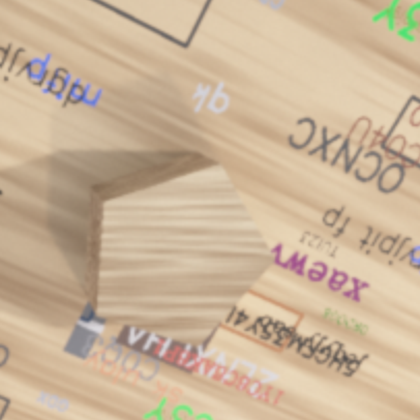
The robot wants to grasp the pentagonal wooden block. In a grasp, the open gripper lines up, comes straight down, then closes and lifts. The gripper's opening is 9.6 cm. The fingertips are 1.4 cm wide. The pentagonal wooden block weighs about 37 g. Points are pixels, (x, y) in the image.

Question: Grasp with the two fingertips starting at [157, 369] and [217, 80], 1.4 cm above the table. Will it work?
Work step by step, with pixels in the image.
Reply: Way in: clear.
The fingers overlap it by 1.3 cm from their tips.
Width at the pads: 5.8 cm
Once gripped, the pads press on it about 5° from head-on.
Weight: about 37 g
Center of mass: [169, 249], 0.5 cm horizontally from the middle of where it's gripped
The pads can hold that.
Answer: Yes
